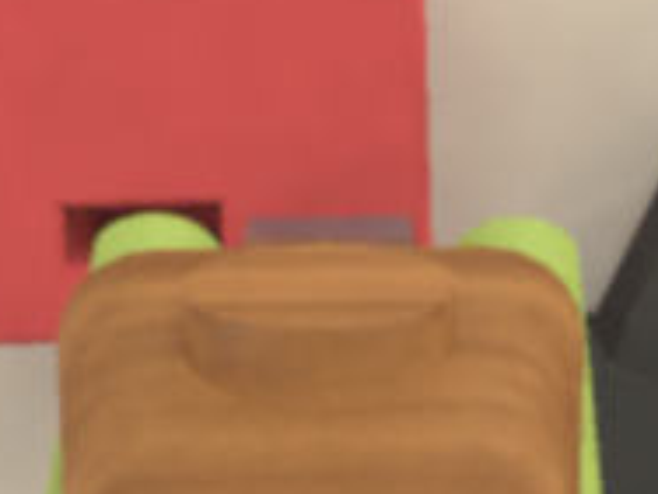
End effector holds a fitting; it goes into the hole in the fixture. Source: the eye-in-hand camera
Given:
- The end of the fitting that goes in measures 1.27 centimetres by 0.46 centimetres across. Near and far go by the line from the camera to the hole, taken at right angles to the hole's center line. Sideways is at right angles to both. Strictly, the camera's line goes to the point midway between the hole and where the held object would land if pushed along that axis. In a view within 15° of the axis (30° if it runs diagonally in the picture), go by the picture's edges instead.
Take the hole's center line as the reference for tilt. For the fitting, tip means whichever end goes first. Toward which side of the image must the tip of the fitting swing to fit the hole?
Right
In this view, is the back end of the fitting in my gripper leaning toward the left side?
No
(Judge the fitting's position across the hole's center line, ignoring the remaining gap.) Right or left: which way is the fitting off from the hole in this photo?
It's off to the right.
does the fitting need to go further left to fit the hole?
yes
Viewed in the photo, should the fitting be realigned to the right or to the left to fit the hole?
Left
